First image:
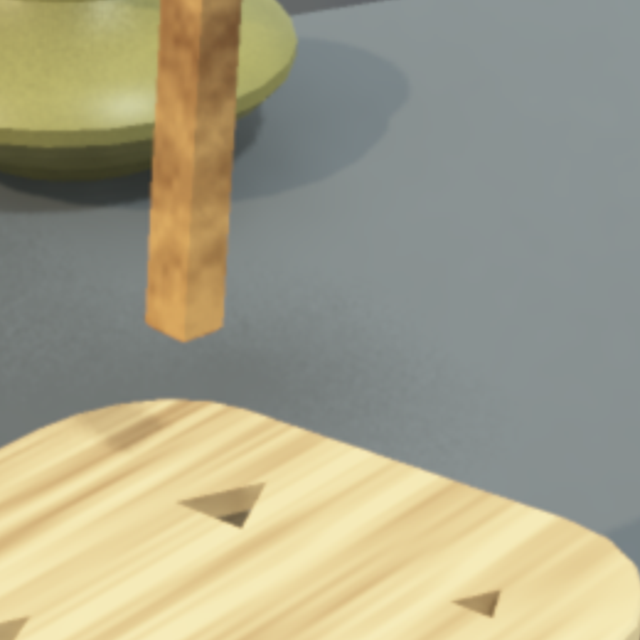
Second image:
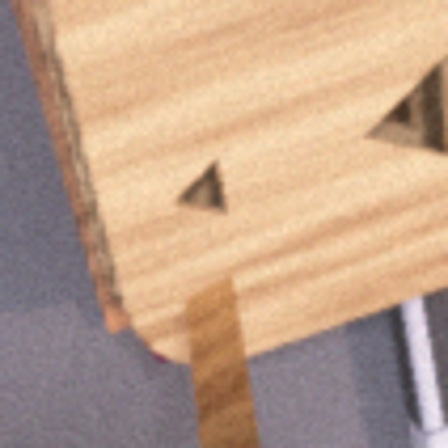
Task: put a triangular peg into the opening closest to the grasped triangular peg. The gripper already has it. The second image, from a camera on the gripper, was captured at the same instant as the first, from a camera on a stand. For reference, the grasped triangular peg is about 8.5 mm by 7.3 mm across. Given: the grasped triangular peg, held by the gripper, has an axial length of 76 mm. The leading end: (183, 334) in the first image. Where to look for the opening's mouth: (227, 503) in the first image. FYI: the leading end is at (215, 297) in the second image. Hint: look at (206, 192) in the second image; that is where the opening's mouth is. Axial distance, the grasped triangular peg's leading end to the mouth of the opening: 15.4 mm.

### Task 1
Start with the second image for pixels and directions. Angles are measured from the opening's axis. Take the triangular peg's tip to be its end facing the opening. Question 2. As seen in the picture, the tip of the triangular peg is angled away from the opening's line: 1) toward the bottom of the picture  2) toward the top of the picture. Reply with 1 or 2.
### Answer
2

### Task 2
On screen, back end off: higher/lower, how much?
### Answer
Lower, 4°

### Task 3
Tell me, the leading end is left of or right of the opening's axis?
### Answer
Left

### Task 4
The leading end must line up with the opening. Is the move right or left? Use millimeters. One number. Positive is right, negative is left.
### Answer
2.9

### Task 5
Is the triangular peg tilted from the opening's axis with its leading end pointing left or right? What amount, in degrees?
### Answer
14° right

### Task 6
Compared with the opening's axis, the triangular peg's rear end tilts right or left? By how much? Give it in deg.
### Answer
14° left

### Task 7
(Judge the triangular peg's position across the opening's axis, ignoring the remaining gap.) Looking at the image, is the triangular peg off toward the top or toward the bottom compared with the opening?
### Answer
It's off toward the bottom of the image.

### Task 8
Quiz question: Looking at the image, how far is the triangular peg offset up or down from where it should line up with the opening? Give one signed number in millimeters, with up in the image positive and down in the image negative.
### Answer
-10.9 mm

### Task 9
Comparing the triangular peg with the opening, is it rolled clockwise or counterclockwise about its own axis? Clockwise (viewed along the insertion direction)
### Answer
Clockwise
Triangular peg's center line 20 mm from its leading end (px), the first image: (193, 148)
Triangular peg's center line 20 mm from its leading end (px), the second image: (224, 366)
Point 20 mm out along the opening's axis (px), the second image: (246, 241)
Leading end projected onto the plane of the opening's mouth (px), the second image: (186, 258)
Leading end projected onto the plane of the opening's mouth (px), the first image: (201, 460)
